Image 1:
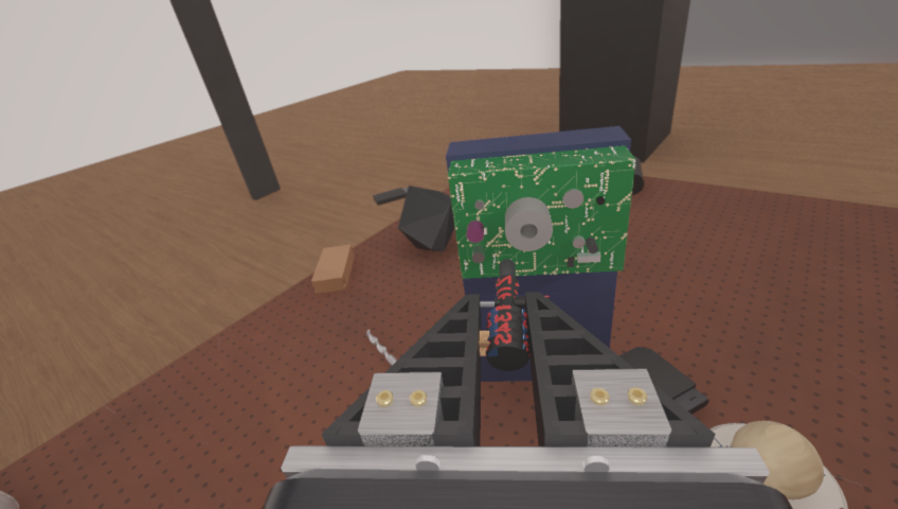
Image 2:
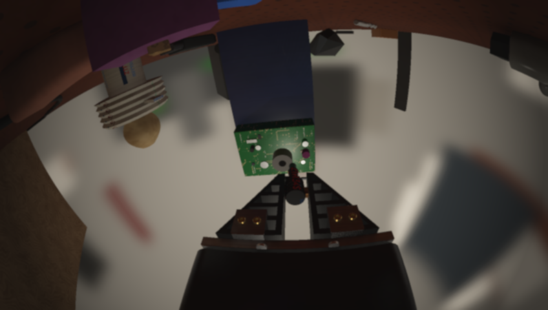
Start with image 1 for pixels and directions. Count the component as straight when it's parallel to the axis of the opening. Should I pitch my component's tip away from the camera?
Yes.
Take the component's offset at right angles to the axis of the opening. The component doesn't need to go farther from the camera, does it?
No, it doesn't.
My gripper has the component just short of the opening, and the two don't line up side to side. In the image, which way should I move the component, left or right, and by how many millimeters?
Right, 9.1 mm
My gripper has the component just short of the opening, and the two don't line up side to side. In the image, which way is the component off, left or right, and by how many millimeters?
Left, 9.1 mm
